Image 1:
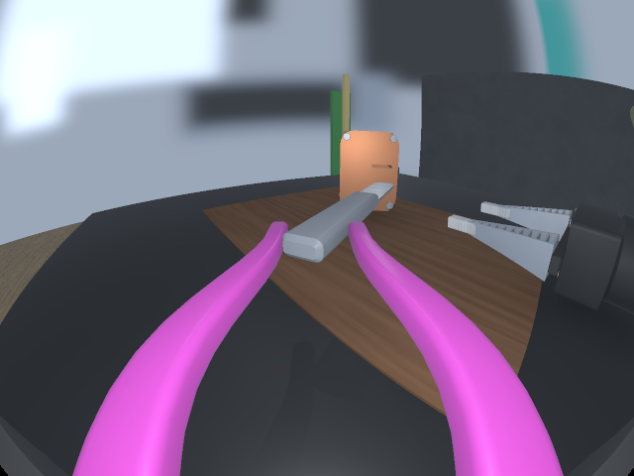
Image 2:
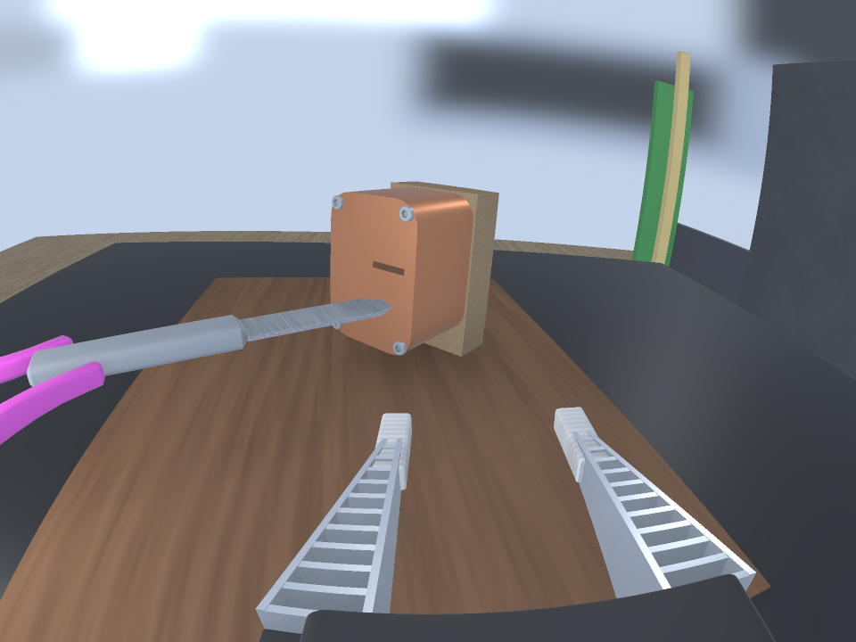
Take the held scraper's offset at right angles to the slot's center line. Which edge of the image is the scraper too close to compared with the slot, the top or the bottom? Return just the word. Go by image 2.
bottom
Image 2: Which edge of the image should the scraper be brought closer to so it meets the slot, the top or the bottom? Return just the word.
top
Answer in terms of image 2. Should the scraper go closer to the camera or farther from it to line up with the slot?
Closer
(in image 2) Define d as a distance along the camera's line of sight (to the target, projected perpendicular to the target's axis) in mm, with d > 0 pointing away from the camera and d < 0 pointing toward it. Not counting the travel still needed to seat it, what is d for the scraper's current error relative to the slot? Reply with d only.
2.8
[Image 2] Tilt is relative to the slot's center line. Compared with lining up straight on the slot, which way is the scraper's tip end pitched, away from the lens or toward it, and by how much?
Toward the lens, 17°
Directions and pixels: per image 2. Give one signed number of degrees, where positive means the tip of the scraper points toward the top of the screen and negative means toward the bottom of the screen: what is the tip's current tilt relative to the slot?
-8
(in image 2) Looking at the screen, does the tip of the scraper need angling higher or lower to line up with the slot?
Higher
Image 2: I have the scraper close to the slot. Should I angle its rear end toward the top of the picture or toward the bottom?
Bottom
